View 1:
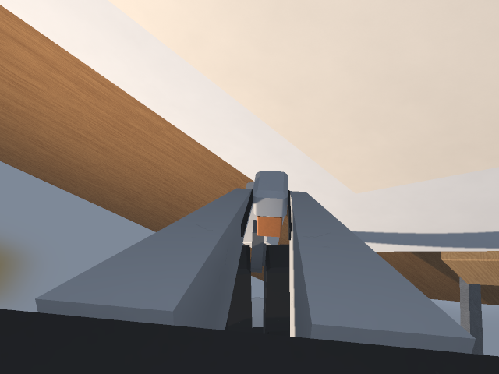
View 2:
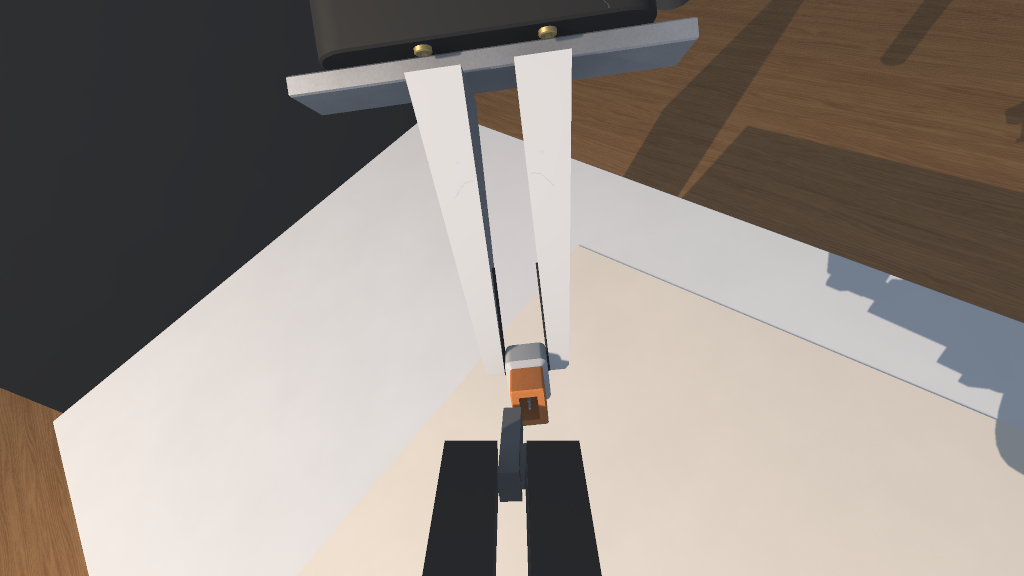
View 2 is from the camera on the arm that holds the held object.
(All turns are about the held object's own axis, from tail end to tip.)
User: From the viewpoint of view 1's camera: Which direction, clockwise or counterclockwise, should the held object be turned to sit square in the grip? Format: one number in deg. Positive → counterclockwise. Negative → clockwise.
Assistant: 5

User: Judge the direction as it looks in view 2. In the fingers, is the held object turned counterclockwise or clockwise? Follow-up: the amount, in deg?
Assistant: 5° counterclockwise
